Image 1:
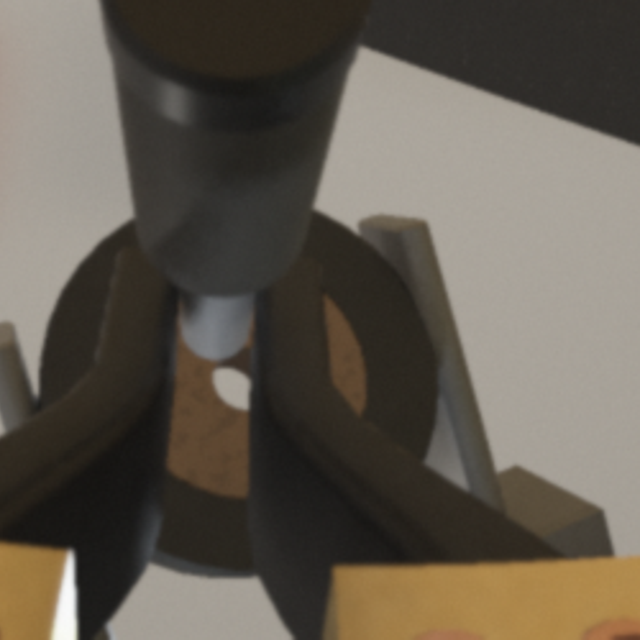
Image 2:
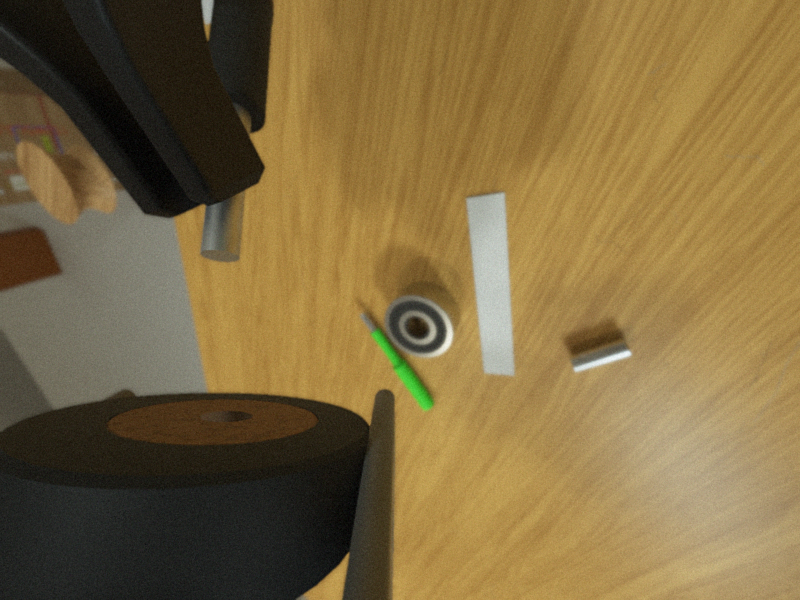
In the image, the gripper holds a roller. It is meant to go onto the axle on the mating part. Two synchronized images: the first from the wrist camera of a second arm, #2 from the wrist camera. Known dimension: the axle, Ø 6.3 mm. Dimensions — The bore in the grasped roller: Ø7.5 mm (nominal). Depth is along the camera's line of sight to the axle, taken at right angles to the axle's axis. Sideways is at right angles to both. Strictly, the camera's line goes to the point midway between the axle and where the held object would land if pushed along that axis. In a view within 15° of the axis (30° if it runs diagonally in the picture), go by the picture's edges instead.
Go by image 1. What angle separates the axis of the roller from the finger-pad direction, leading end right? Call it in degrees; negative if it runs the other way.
5
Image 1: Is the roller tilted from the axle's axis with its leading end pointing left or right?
Right
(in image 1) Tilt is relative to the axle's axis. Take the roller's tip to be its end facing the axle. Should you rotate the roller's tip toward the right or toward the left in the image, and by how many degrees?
Toward the left, 8°
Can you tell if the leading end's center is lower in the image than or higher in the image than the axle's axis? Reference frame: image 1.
Higher
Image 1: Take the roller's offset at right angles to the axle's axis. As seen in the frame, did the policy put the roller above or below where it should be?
Above
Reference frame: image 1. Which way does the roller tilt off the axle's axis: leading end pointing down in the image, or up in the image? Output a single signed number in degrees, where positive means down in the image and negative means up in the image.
1
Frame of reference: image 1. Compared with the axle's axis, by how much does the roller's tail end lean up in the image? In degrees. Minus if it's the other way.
1
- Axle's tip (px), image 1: (215, 327)
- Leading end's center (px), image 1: (246, 377)
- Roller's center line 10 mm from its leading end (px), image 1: (231, 392)
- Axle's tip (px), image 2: (220, 256)
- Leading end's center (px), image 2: (227, 416)
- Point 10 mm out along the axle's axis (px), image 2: (215, 309)
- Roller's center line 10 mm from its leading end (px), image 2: (215, 483)
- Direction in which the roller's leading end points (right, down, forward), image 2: [0.10, -0.98, 0.16]
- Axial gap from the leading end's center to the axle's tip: 27.7 mm
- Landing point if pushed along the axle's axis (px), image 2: (240, 254)
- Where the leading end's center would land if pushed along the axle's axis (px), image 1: (257, 319)
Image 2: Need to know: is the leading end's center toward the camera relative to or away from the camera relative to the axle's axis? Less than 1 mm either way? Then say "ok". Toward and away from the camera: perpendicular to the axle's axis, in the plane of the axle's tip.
Toward
